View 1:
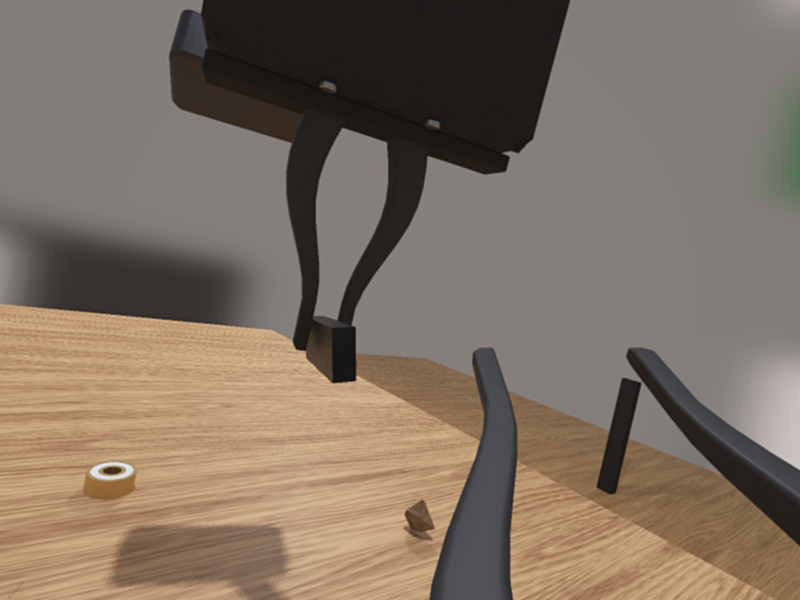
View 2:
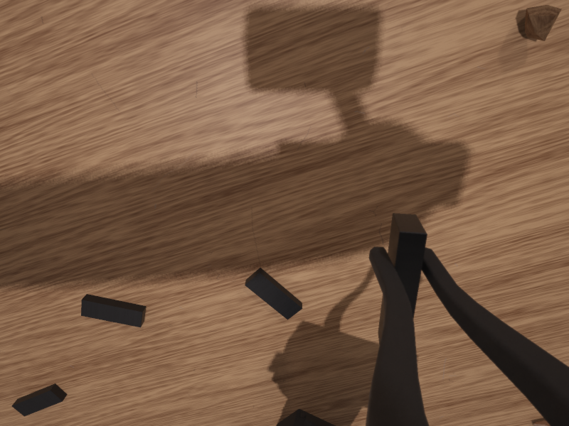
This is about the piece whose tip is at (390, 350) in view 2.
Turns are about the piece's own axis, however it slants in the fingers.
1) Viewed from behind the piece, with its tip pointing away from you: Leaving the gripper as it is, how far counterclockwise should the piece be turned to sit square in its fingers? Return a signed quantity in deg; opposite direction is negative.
11
